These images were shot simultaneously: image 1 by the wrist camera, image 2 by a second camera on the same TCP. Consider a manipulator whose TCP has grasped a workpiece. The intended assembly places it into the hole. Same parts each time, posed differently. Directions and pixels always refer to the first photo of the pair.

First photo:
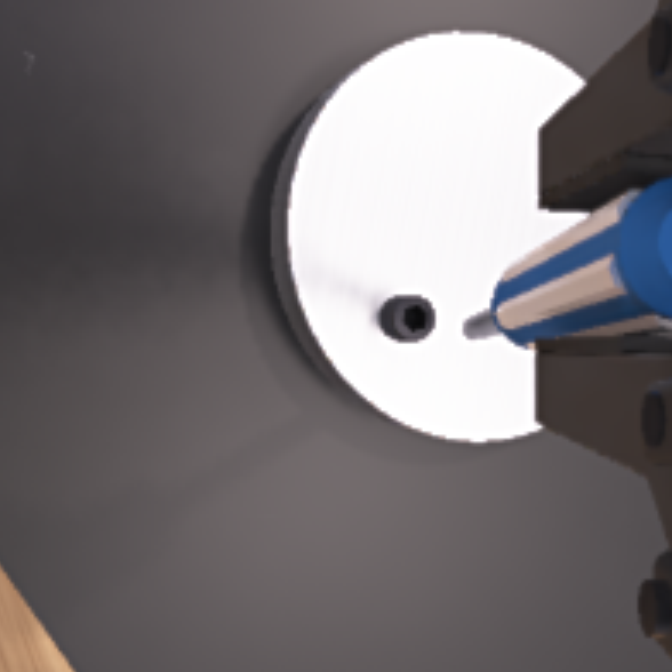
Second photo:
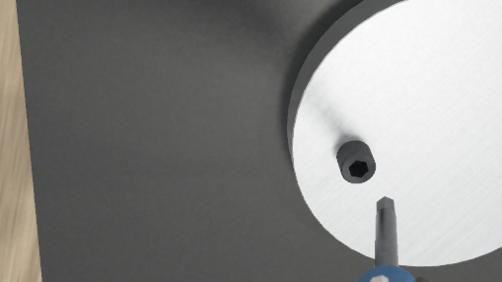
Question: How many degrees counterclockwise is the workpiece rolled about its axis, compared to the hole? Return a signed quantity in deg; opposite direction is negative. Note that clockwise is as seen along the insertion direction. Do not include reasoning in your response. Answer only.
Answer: -6

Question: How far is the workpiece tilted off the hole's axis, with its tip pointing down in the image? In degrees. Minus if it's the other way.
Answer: 4

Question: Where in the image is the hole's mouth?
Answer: (415, 318)

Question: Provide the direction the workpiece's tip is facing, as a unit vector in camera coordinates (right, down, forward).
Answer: [-0.26, 0.06, 0.96]

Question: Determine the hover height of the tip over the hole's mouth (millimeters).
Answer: 9.2 mm

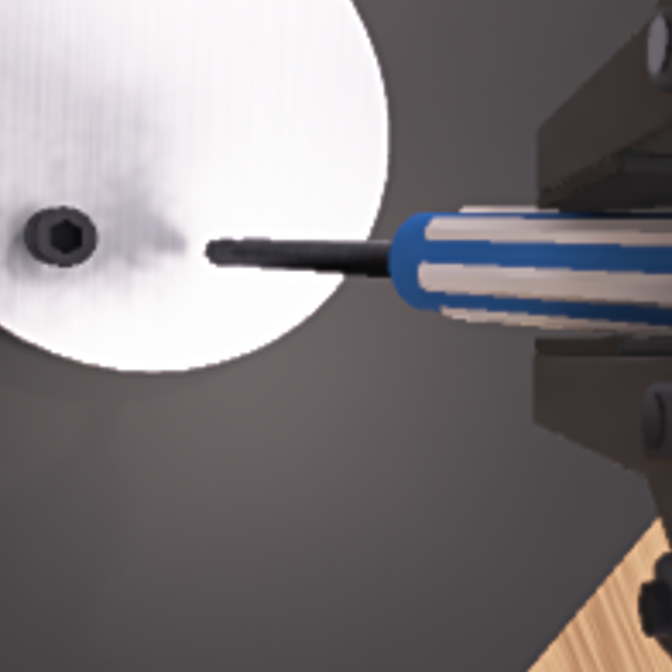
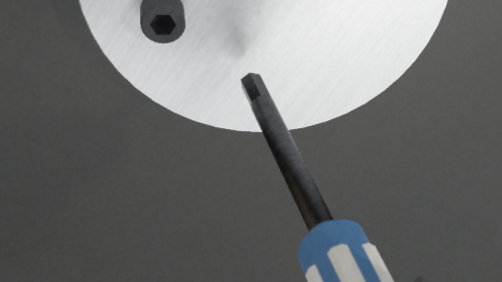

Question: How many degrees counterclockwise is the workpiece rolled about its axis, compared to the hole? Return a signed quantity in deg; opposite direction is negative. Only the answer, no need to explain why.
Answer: -18

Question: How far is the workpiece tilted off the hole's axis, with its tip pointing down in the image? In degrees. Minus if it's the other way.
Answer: 0

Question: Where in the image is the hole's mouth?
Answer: (66, 236)

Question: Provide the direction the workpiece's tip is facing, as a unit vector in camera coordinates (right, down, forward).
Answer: [-0.76, -0.08, 0.65]

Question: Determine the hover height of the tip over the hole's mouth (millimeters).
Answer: 2.5 mm
